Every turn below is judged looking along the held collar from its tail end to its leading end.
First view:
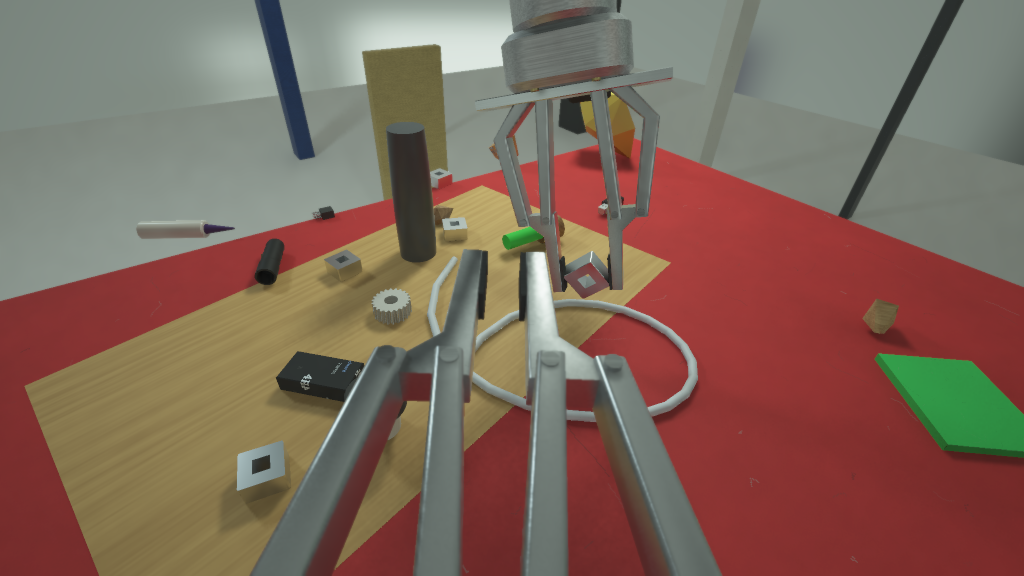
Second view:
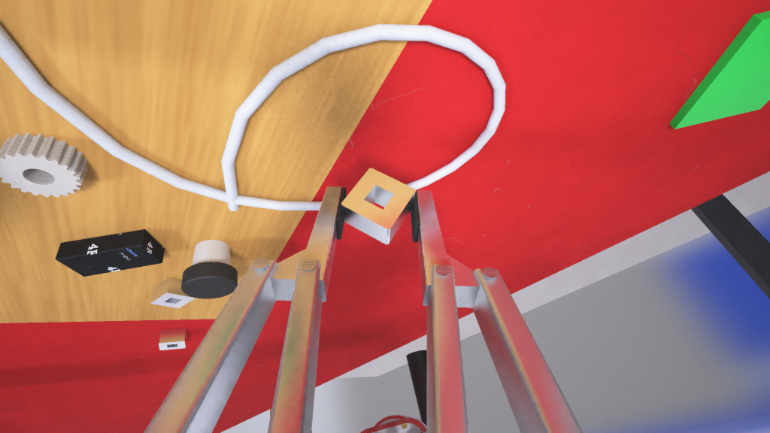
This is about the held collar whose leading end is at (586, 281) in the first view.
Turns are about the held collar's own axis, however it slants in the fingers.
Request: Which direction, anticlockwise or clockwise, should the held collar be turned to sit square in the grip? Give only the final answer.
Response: anticlockwise
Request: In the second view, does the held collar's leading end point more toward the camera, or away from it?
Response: away
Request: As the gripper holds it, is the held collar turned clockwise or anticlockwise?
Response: clockwise
